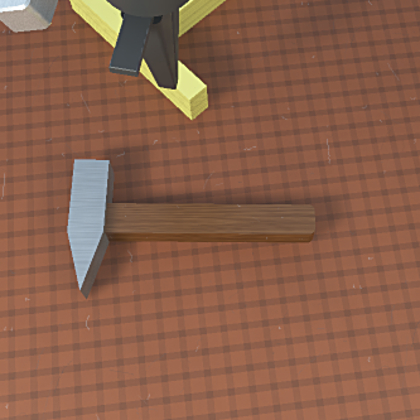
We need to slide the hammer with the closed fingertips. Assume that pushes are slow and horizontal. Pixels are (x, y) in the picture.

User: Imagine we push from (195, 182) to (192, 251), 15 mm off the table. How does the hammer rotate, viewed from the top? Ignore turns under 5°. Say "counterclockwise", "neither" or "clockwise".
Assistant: clockwise
